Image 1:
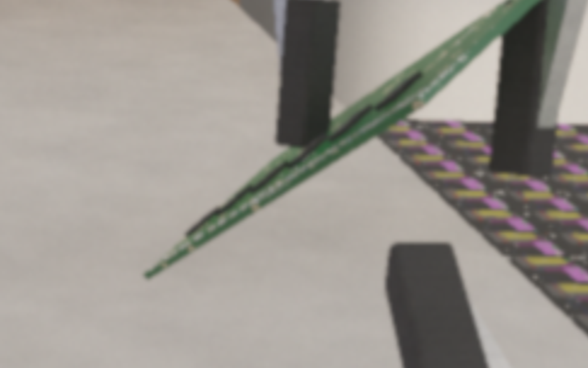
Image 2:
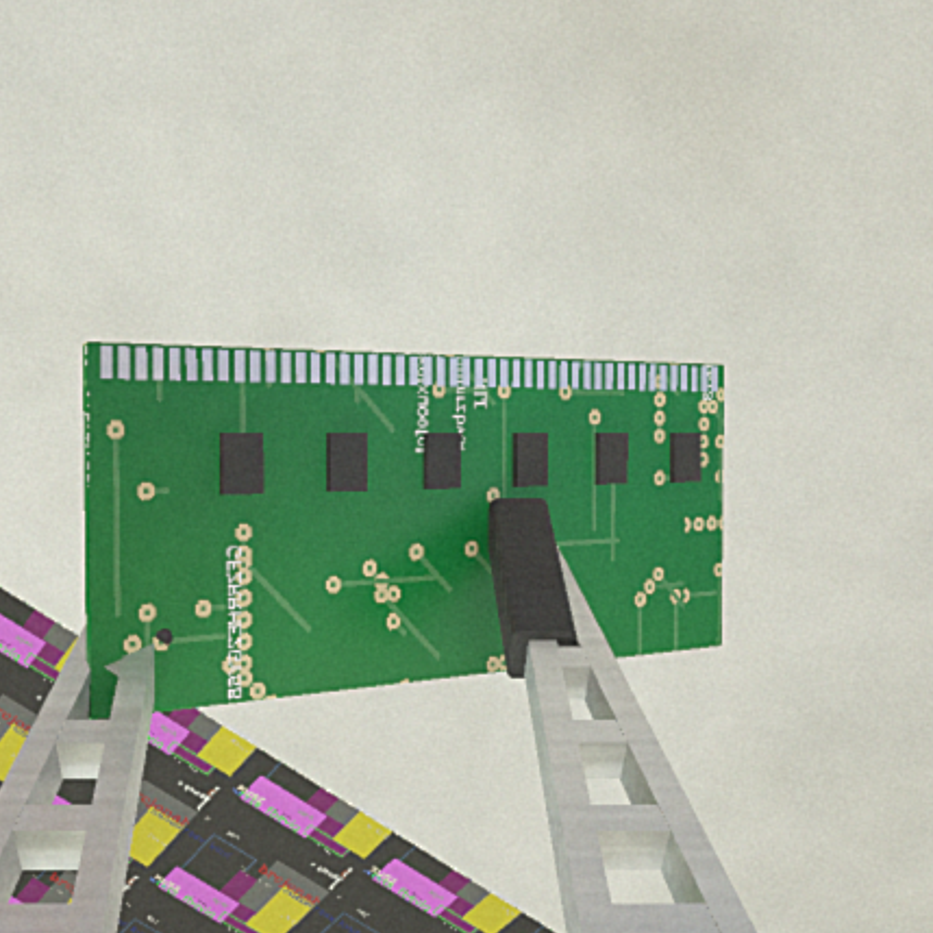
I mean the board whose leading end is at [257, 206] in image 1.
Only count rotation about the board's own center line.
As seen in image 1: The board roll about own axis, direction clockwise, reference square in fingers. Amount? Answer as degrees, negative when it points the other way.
-29
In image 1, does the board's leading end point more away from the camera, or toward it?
toward
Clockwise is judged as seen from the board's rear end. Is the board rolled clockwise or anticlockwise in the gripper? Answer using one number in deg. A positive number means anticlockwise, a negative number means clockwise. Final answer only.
-29
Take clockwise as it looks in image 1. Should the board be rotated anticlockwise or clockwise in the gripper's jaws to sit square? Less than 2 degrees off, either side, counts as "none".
clockwise
